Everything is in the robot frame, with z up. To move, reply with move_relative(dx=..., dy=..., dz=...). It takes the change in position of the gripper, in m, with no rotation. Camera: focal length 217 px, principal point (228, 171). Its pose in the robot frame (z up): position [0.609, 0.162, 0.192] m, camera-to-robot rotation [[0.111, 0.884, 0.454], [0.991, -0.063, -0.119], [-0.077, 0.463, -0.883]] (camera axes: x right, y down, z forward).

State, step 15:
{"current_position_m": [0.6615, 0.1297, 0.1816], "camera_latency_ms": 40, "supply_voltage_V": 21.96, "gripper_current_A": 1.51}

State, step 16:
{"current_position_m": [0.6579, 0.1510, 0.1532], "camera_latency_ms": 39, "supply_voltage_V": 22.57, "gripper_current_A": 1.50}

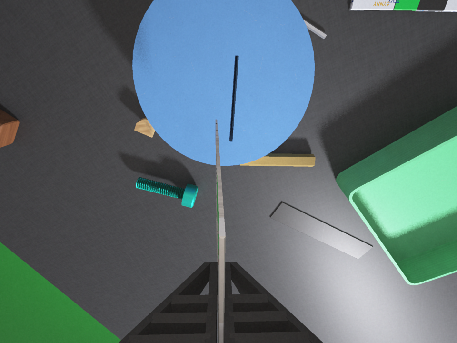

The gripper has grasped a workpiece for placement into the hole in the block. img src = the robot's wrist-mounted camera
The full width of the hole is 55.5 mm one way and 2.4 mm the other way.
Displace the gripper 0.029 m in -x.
move_relative(dx=-0.0290, dy=0.0000, dz=0.0000)

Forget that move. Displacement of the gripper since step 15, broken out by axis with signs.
[-0.0036, 0.0213, -0.0284]

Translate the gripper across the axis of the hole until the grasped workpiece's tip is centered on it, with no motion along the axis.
move_relative(dx=-0.0268, dy=0.0097, dz=0.0000)
